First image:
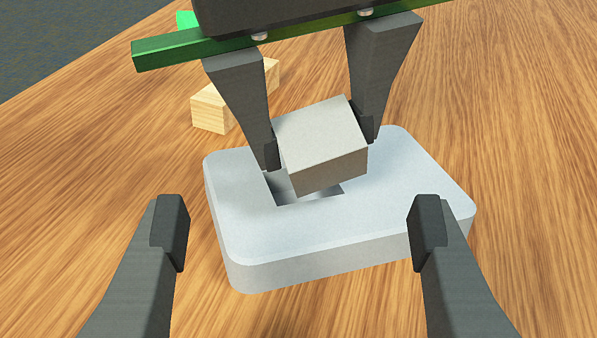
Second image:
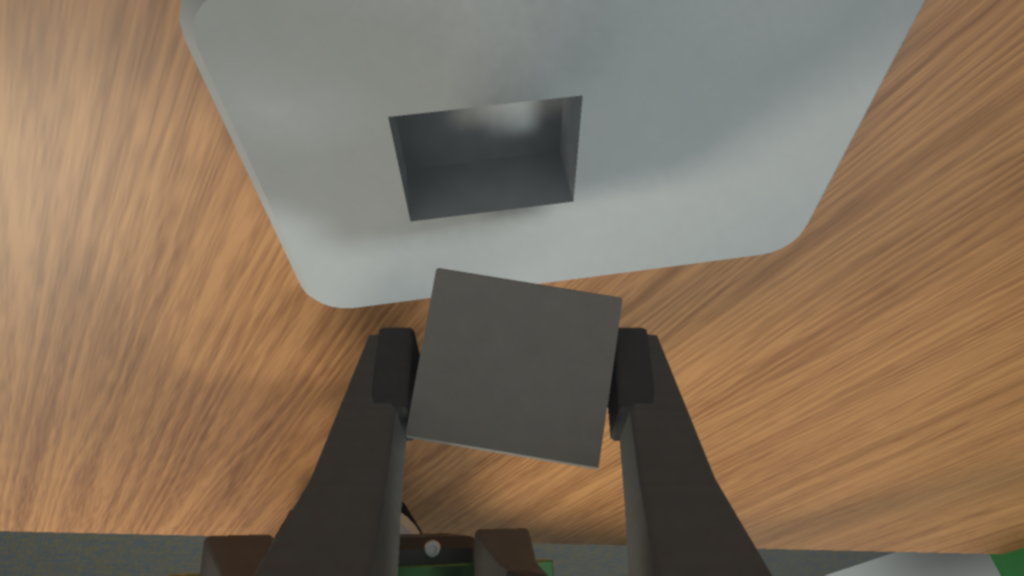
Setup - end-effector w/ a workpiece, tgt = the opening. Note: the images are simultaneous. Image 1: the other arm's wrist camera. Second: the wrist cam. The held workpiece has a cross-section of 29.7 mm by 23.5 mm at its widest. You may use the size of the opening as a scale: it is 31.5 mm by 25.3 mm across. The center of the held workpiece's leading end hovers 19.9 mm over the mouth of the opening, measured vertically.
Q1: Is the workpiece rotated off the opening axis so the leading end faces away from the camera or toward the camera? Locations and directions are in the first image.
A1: Away
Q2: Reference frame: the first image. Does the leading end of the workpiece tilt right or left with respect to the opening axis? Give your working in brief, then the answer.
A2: Leading end at (322, 161)
20 mm back along its center line: (318, 140)
If it were straight, that would be at (325, 119)
The difference has a component of 6.0 px left
At about 2.63 px/mm, that's 6.0 / 2.63 = 2.3 mm
Its tail end leans asin(2.3 / 20) = 7° that way, so its leading end points right
Answer: Right
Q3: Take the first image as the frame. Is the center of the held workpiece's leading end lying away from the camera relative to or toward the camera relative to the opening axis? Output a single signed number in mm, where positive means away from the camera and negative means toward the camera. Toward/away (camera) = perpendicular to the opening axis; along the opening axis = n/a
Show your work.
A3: The first image: leading end at (322, 161), opening at (302, 182)
The second image: leading end at (528, 292), opening at (489, 163)
Let g be the gap along the axis, d the offset away from the first image's camera, and s the offset to the right in the first image
s ≈ 8.0 mm
In the first image it looks 9.2 mm out along the axis: 0.78 g + 0.62 d - 0.01 s = 9.2
In the second image it looks 23.0 mm out along the axis: 0.7 g - 0.64 d + 0.32 s = 23.0
Solving: g = 19.9 mm, d = -10.1 mm
Answer: -10.1
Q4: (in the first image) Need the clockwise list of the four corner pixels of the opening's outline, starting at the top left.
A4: (262, 172), (324, 161), (345, 193), (277, 206)
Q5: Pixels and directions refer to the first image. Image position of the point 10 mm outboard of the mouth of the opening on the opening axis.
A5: (303, 164)
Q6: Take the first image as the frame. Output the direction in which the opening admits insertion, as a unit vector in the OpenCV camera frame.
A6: [-0.04, 0.80, 0.60]
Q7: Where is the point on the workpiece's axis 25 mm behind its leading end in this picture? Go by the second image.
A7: (504, 437)
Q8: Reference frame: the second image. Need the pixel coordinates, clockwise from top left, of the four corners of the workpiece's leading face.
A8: (436, 267), (622, 297), (603, 314), (450, 289)
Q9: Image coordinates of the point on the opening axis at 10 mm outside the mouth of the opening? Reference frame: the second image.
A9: (497, 205)
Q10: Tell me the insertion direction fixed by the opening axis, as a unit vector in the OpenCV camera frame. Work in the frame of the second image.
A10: [-0.15, -0.81, 0.57]
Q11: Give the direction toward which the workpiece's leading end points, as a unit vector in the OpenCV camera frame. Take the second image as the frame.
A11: [0.16, -0.98, 0.14]
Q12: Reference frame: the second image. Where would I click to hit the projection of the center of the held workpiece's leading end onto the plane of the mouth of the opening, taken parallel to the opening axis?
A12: (511, 208)
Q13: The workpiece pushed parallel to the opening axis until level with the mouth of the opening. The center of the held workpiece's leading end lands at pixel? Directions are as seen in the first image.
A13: (319, 198)
